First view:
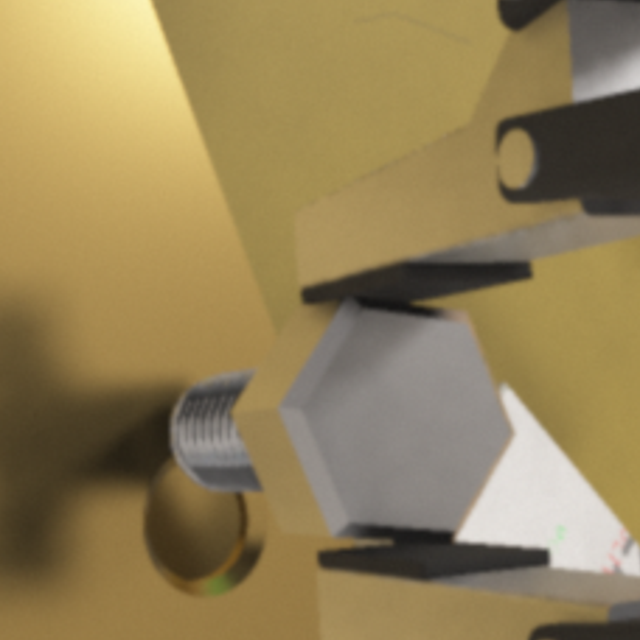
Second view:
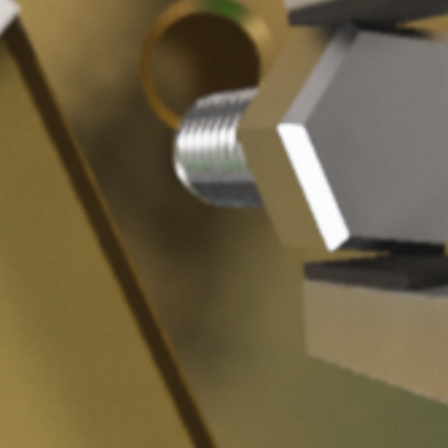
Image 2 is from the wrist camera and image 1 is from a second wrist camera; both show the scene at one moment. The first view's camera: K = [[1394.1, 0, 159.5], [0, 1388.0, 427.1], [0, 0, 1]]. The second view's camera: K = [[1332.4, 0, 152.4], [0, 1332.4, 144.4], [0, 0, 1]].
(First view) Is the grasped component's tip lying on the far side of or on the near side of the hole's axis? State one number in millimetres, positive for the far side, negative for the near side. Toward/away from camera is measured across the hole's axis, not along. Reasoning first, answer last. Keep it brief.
The first view: leading end at [222, 432], hole at [207, 521]
The second view: leading end at [223, 149], hole at [210, 67]
Let g be the gap along the axis, d the offset away from the first view's camera, and s the offset downward in the first view
s ≈ -11.9 mm
In the first view it looks 1.6 mm out along the axis: 0.56 g + 0.82 d + 0.05 s = 1.6
In the second view it looks -1.8 mm out along the axis: 0.26 g - 0.92 d + 0.3 s = -1.8
Solving: g = 4.8 mm, d = -0.6 mm
So: -0.6
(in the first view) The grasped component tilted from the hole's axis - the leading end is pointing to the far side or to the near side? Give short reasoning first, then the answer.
If it were straight, the grasped component would be seen about 35° from end-on
It's seen about 25° from end-on
Its rear end leans 35 - 25 = 10° to the near side, so its leading end points to the far side
So: far side
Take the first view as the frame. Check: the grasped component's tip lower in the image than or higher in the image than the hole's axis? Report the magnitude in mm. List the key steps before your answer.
Leading end at [222, 432], hole at [207, 521]
Gap along the axis ≈ 4.7 mm
Pushed straight in, it lands at [202, 433]
Its miss has a component of 87.4 px toward the top of the picture
Scale that way ≈ 7.34 px/mm
Offset = 87.4 / 7.34 = 11.9 mm
So: 11.9 mm higher
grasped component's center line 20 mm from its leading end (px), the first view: [292, 428]
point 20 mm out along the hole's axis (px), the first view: [298, 524]
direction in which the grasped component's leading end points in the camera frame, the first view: [-0.38, 0.03, 0.93]
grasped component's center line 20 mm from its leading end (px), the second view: [291, 145]
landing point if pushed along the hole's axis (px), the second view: [214, 150]
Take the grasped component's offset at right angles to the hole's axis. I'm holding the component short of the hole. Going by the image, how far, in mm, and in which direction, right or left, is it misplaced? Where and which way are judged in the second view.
0.7 mm, right
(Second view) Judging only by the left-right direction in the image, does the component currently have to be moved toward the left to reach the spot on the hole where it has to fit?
Yes
